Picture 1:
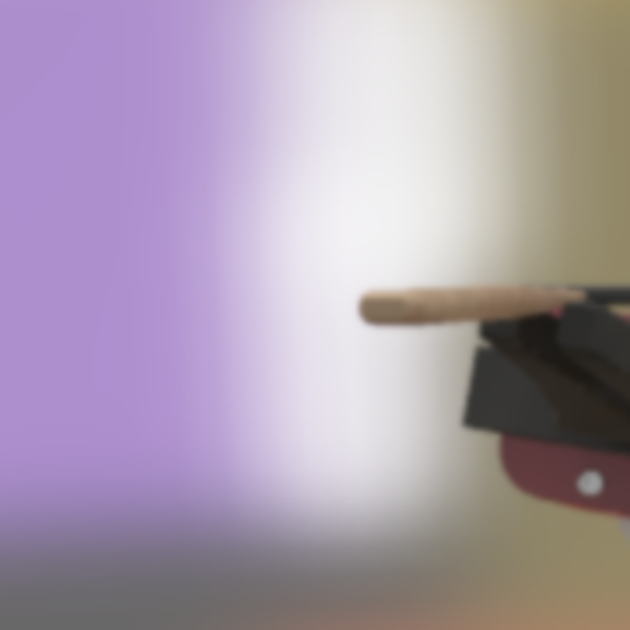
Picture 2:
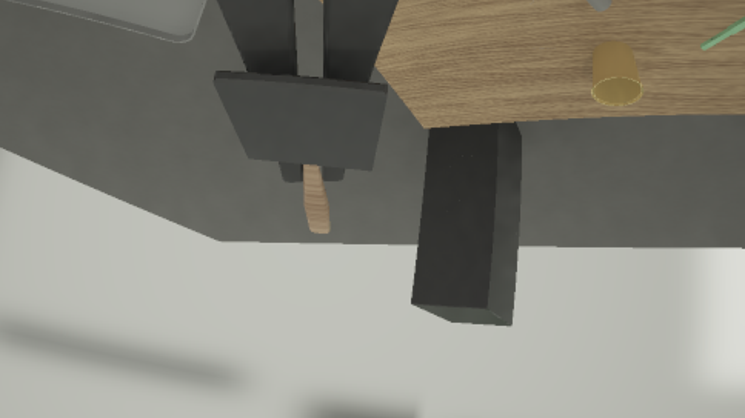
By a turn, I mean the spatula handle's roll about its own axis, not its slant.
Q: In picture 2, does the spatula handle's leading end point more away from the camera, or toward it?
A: away
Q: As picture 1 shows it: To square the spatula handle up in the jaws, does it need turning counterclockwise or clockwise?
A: clockwise
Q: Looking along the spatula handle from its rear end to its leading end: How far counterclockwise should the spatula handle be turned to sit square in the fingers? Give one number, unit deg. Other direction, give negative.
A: 8
